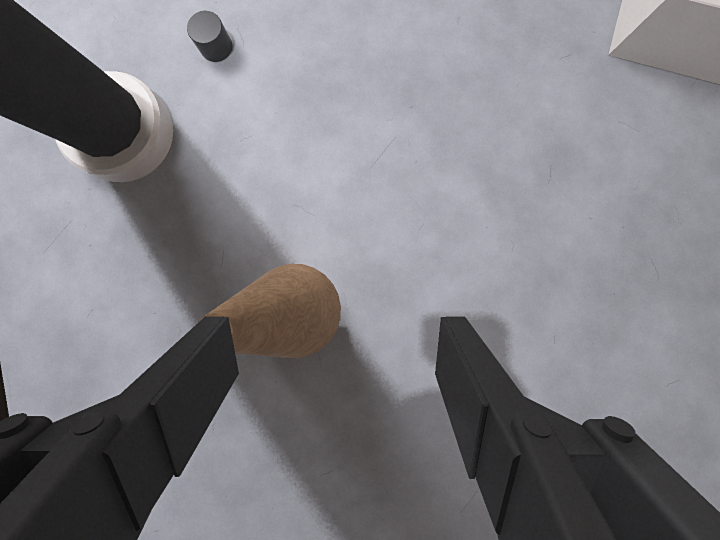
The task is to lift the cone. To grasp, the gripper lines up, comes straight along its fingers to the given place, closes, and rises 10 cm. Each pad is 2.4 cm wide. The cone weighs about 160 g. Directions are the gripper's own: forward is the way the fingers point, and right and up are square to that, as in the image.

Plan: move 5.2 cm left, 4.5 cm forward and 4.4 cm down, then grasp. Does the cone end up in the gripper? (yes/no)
no

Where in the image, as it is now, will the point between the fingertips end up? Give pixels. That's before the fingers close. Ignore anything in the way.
(250, 365)

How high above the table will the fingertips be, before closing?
8.9 cm
